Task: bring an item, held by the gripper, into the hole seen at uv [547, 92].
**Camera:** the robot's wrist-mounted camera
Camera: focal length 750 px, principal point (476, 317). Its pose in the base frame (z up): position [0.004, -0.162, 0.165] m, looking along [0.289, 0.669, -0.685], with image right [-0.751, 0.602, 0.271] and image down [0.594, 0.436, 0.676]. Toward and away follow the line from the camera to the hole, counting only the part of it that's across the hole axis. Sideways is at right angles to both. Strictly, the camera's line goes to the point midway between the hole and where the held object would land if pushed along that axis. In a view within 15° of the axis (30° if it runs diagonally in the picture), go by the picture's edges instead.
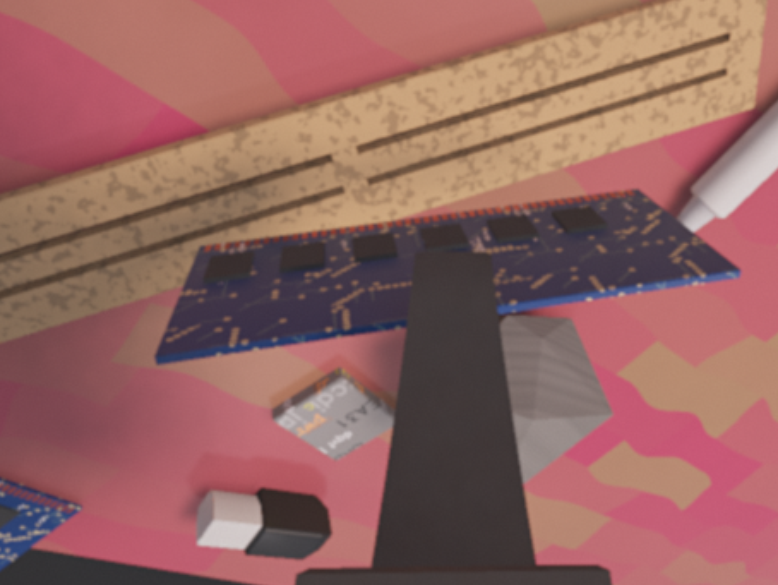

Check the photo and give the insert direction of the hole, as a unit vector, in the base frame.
[0.00, 0.00, -1.00]

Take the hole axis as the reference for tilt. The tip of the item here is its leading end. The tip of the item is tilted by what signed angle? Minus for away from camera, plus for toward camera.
-18°

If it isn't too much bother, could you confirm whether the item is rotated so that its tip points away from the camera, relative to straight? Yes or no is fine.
Yes

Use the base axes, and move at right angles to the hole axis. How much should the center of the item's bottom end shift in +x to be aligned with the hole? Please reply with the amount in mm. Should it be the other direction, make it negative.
-35.5

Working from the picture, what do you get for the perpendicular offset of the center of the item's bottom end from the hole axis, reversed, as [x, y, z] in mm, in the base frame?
[-35.5, 15.5, 0.0]

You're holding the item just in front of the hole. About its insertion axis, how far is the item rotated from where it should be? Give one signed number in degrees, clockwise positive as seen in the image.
+9°

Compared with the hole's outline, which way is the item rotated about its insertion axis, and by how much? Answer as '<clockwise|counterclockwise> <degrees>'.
clockwise 9

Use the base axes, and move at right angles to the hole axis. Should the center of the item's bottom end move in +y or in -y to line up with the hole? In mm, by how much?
+y, 15.5 mm

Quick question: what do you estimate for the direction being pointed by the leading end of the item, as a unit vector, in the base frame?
[0.13, 0.29, -0.95]

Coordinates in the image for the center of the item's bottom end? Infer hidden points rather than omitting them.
(427, 219)

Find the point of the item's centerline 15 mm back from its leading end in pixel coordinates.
(436, 243)

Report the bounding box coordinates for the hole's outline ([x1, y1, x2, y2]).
[361, 33, 724, 152]

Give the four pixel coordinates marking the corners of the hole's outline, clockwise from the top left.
(361, 143), (724, 33), (723, 43), (364, 152)

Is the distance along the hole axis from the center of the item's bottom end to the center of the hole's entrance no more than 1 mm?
No

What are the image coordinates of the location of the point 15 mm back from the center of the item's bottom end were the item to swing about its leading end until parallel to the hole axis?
(443, 262)

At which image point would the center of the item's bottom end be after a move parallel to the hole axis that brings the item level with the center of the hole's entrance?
(400, 150)

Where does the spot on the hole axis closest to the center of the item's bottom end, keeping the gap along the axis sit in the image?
(591, 154)
